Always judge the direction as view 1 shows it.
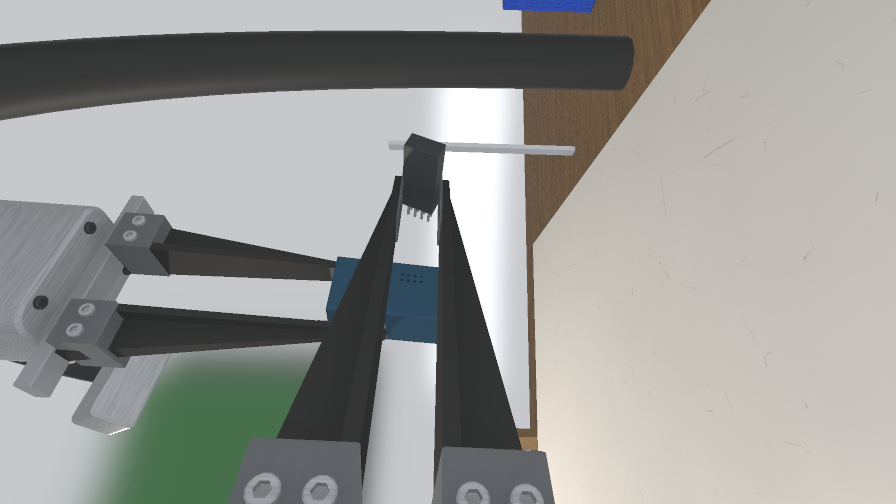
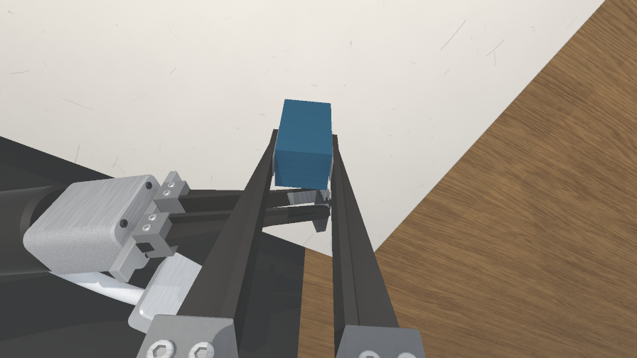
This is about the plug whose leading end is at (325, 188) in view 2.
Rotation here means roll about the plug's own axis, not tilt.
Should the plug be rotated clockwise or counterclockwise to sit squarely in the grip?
Counterclockwise
